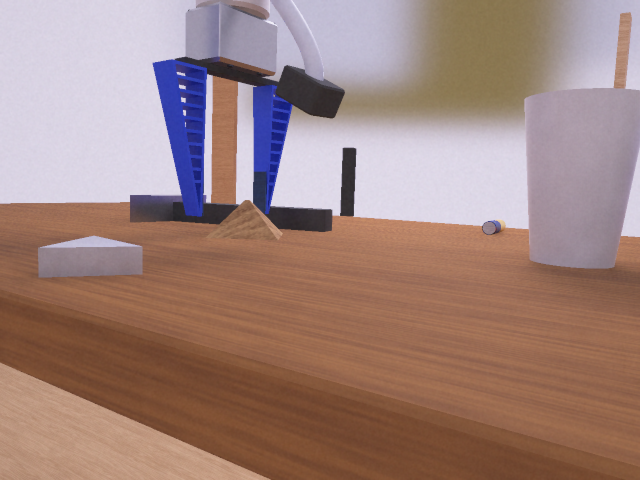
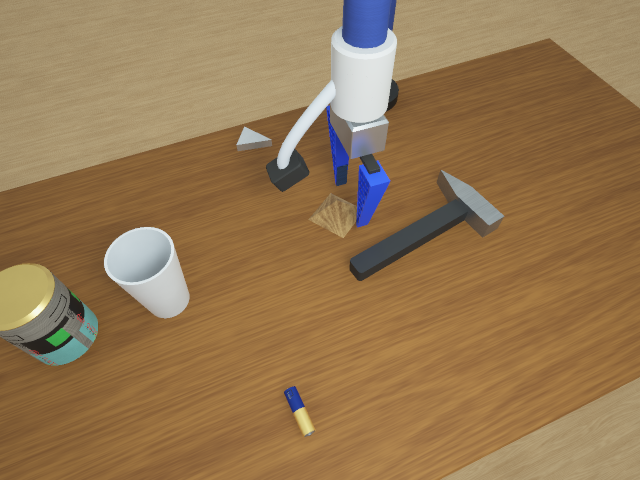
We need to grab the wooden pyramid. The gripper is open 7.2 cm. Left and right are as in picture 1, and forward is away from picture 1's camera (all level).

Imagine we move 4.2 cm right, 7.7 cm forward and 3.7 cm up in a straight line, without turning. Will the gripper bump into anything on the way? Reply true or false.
false
